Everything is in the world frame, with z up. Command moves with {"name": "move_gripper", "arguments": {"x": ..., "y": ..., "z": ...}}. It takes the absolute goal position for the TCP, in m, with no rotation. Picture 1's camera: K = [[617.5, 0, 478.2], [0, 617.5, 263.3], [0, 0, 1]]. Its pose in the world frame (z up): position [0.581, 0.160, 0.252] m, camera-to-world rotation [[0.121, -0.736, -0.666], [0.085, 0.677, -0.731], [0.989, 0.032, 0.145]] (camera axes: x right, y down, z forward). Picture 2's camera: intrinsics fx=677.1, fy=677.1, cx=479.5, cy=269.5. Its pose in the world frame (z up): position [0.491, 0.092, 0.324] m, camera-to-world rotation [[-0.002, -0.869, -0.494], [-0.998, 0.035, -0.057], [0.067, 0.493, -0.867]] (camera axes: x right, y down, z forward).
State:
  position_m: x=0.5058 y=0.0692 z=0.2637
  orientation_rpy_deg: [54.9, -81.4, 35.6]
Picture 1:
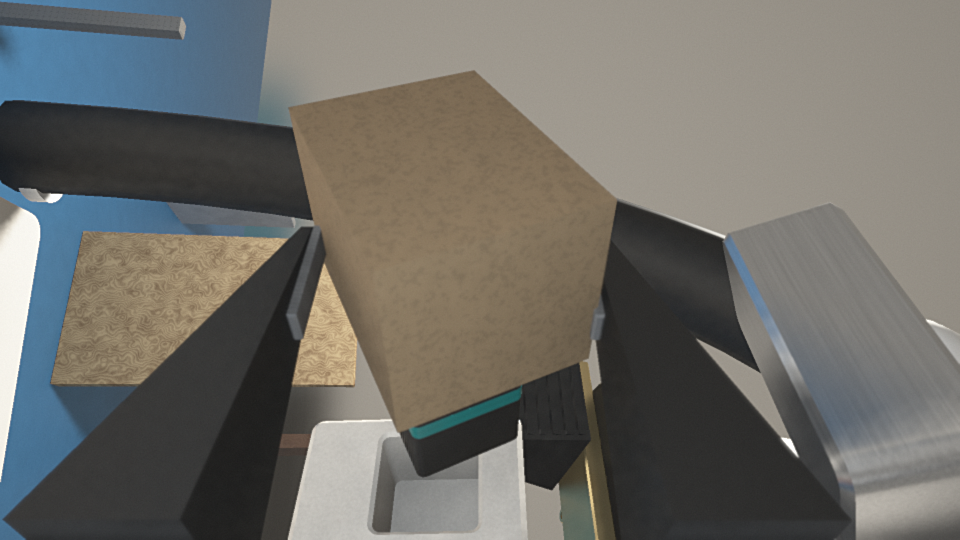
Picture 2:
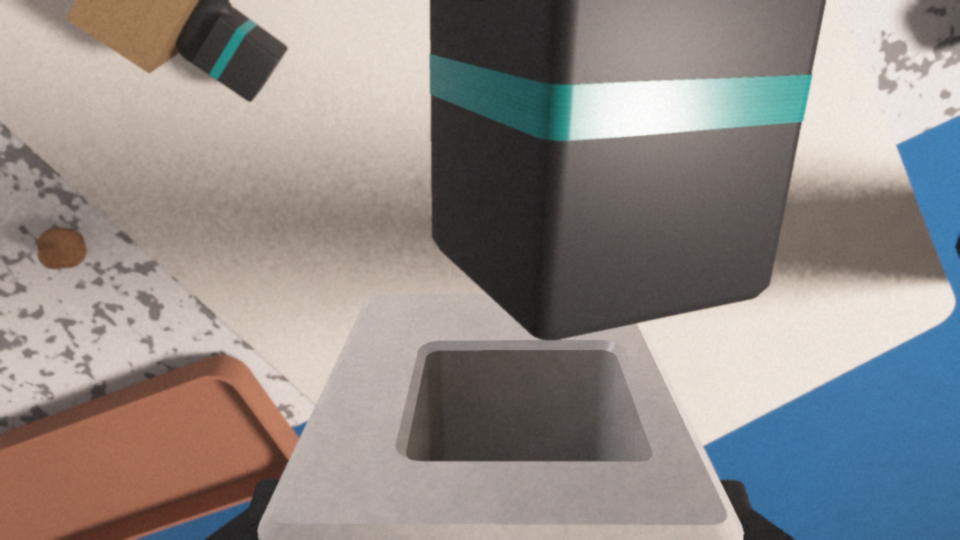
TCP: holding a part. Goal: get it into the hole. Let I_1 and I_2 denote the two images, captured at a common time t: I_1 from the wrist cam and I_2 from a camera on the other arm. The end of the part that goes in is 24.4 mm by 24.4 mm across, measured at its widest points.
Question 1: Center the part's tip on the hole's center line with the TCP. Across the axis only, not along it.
{"name": "move_gripper", "arguments": {"x": 0.5046, "y": 0.0743, "z": 0.2566}}
